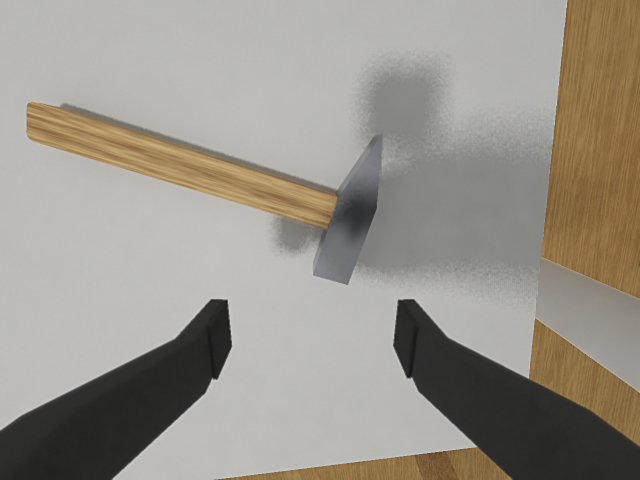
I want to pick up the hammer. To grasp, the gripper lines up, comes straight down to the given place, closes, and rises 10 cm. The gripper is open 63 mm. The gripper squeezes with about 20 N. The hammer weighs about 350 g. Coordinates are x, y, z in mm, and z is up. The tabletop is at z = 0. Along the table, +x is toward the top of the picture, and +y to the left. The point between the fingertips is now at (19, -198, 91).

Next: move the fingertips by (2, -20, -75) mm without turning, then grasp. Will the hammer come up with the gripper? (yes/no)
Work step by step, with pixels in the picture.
Open fingertips: (296, 252) and (393, 252)
Their height above the table: 16 mm
Way in: clear.
The fingers overlap it by 8 mm from their tips.
Width at the pads: 28 mm
Once gripped, the pads press on it head-on.
Weight: about 350 g
Center of mass: (330, 216), 23 mm horizontally from the middle of where it's gripped
The pads can hold that.
Answer: yes

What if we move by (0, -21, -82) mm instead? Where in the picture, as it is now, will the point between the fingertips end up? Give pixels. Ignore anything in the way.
(344, 252)

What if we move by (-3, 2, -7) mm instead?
(309, 319)
